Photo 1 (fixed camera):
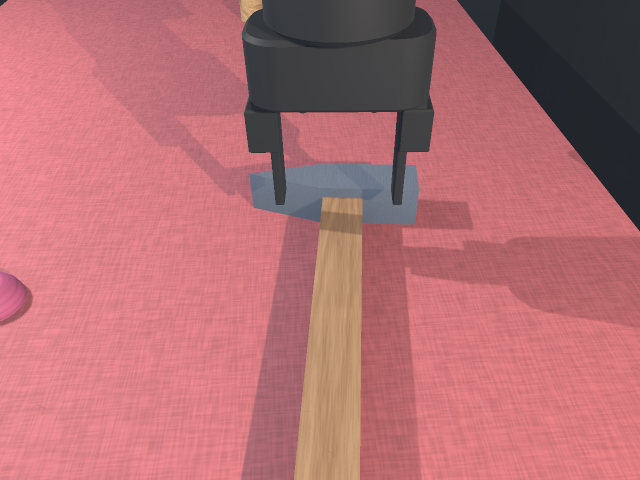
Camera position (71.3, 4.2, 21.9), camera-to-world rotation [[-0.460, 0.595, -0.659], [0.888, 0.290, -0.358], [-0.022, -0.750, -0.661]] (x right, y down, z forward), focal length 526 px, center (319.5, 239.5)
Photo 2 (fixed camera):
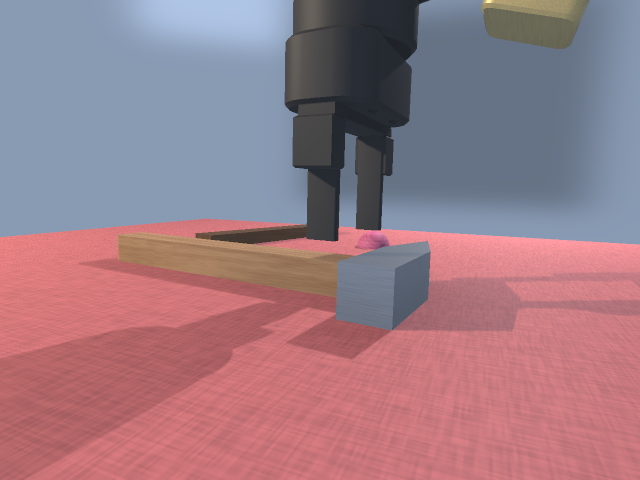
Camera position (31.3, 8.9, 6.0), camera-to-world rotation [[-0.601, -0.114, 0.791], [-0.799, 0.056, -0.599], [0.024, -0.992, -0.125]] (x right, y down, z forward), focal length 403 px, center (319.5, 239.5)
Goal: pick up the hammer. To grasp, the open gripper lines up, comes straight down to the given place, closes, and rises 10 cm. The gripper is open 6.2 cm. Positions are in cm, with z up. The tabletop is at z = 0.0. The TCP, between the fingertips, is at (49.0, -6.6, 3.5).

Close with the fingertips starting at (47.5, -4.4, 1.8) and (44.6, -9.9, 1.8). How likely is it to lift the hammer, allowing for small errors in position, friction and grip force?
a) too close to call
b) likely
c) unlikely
a
